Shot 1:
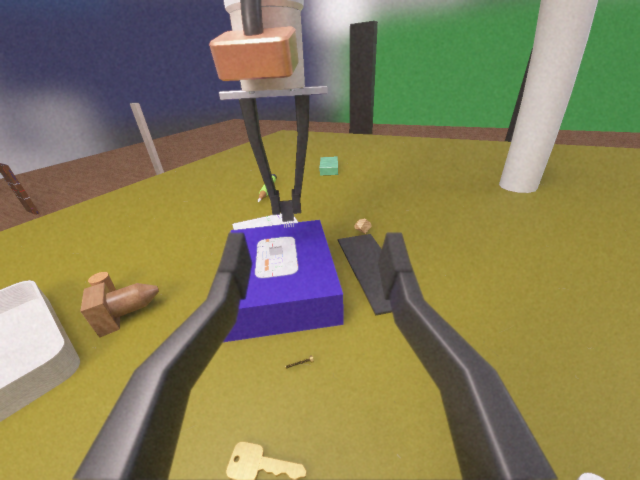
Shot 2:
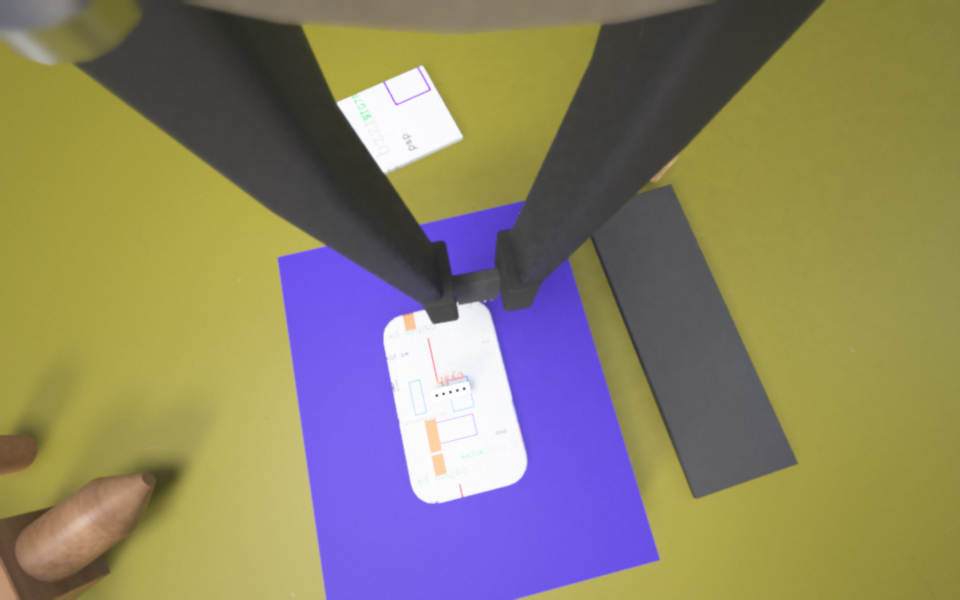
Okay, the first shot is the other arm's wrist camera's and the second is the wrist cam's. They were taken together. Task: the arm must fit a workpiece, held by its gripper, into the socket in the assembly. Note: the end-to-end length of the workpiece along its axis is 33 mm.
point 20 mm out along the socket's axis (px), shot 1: [272, 231]
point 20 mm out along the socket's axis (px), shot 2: [445, 390]
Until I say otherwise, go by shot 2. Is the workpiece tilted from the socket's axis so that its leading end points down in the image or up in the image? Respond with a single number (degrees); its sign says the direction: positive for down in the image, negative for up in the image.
0.1
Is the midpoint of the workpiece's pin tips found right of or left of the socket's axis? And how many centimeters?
0.99 cm right
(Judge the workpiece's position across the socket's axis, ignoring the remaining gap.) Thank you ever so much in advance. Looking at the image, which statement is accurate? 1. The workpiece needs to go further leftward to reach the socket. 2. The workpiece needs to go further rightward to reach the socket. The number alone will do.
1
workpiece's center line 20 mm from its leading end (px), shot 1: [287, 211]
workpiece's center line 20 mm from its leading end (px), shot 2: [477, 288]
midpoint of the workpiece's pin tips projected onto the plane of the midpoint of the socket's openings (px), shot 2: [477, 306]
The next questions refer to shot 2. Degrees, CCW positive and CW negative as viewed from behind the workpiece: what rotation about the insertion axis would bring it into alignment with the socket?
3.4°
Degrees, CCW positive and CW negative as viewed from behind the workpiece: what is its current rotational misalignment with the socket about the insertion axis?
-3.4°
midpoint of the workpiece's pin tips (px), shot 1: [289, 226]
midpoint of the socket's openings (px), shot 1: [275, 247]
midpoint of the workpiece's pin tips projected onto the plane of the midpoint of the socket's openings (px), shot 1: [289, 232]
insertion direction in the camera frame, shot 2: [0.01, 0.23, 0.97]
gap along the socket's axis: 0.73 cm
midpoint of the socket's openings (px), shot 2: [450, 392]
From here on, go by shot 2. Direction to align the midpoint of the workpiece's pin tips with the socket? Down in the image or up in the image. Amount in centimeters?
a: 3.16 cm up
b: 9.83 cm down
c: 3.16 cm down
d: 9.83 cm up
c
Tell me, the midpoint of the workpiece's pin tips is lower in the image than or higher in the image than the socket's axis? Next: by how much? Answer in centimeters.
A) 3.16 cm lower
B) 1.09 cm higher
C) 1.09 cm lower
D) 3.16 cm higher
D
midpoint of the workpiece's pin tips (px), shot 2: [477, 302]
